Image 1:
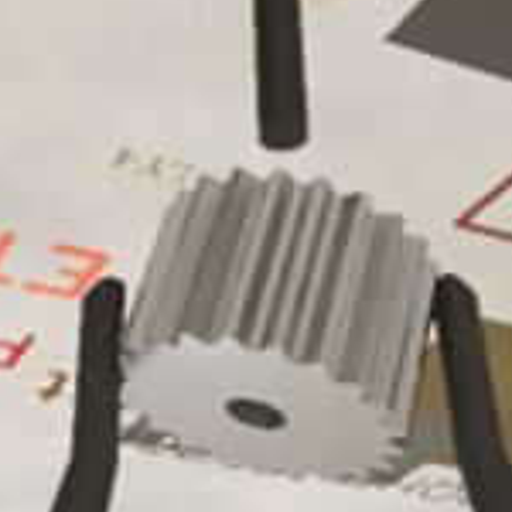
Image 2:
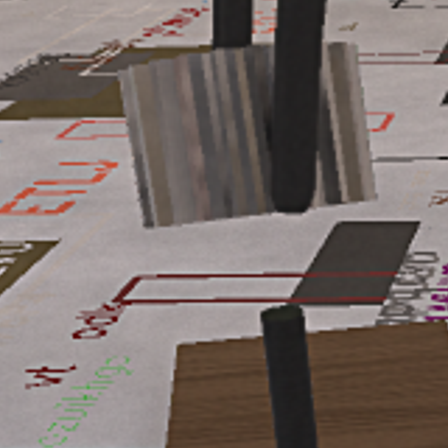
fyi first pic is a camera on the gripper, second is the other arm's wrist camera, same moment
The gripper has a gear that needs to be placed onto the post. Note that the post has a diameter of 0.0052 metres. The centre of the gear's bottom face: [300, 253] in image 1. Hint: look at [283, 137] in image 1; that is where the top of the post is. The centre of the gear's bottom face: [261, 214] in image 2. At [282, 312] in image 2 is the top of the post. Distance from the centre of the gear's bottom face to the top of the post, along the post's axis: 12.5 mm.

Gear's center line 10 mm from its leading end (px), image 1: [274, 344]
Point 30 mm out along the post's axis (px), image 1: [297, 421]
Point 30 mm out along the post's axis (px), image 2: [252, 54]
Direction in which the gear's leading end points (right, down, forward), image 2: [0.12, 0.97, 0.22]
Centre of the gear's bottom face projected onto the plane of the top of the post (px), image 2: [273, 317]
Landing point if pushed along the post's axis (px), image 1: [294, 145]
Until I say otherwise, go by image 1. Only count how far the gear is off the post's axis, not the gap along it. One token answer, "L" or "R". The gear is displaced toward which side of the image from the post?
R
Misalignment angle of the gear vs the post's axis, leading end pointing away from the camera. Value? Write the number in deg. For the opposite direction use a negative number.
2
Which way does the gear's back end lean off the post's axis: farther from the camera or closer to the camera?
Closer
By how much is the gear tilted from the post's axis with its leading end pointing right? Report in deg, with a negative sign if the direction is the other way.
16
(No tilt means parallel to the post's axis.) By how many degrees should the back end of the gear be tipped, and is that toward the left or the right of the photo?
16°, toward the right.
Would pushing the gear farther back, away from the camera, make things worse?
Yes
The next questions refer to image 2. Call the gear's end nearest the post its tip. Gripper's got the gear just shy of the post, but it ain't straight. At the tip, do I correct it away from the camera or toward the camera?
Away
